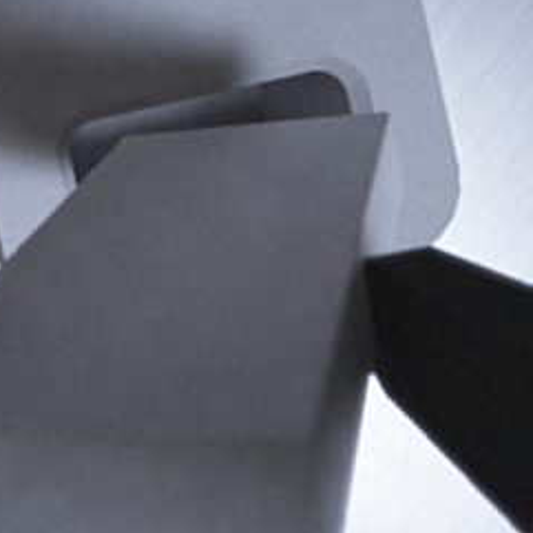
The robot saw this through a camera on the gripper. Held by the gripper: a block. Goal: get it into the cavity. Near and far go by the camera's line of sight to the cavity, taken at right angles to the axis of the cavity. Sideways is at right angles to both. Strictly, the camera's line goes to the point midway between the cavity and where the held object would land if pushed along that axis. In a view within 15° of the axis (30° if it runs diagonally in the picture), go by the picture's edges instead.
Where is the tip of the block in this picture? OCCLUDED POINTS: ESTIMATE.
(256, 160)
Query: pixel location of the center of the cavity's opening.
(219, 157)
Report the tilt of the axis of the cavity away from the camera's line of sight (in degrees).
20 degrees
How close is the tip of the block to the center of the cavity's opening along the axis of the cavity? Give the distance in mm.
13.5 mm
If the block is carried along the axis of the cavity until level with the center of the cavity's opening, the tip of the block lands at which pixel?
(216, 144)
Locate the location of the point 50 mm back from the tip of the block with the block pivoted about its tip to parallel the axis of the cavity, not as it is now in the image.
(512, 264)
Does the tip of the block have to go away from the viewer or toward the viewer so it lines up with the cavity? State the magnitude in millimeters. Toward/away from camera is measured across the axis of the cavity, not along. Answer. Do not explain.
Away, 1.0 mm
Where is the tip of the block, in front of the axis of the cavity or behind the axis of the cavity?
In front
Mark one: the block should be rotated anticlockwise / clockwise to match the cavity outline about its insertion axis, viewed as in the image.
anticlockwise
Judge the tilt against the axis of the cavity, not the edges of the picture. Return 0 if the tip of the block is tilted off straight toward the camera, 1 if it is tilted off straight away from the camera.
1
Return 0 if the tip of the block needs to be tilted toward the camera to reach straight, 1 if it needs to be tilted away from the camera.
0
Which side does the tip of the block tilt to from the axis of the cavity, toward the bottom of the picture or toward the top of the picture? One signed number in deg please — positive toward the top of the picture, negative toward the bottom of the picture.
17
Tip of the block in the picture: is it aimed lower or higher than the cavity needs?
higher
